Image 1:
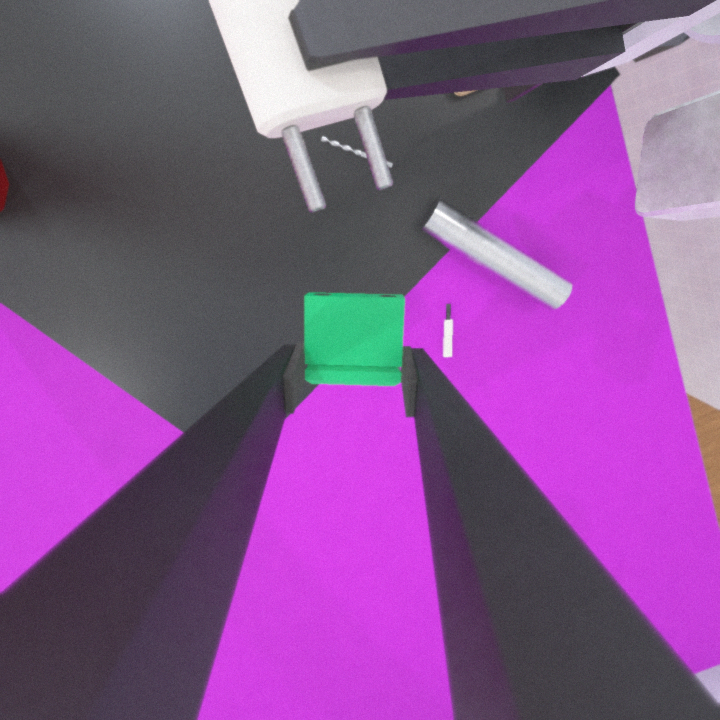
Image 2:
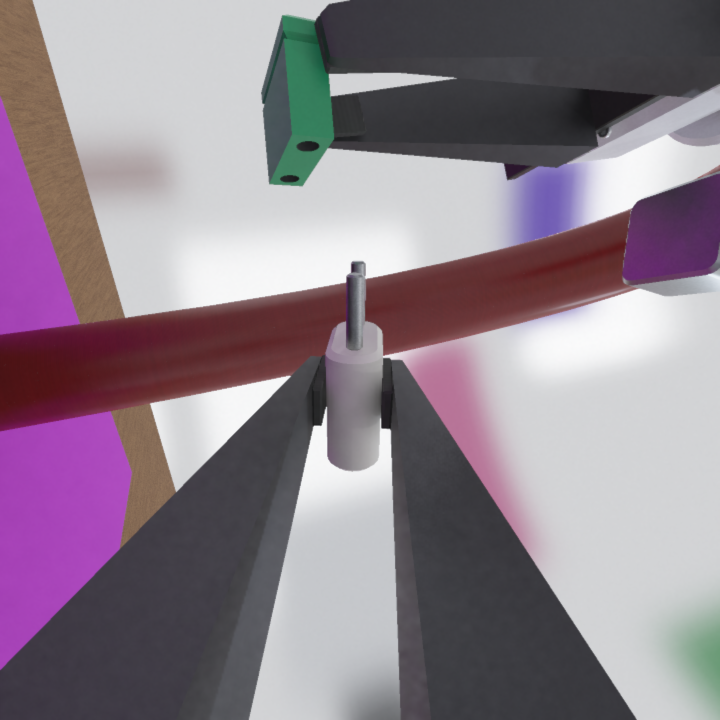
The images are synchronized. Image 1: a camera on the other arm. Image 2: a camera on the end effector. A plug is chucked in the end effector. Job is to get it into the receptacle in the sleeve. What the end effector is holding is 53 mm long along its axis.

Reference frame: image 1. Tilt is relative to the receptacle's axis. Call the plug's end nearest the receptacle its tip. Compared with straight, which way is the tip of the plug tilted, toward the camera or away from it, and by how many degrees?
Away from the camera, 1.7°
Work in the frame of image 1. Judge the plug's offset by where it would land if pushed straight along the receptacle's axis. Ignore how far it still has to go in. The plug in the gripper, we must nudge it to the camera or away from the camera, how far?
Away from the camera, 13.5 mm.
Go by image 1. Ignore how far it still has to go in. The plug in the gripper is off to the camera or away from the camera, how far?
To the camera, 13.5 mm.
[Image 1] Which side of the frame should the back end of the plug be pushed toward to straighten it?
Right
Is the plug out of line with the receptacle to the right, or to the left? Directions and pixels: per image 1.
left
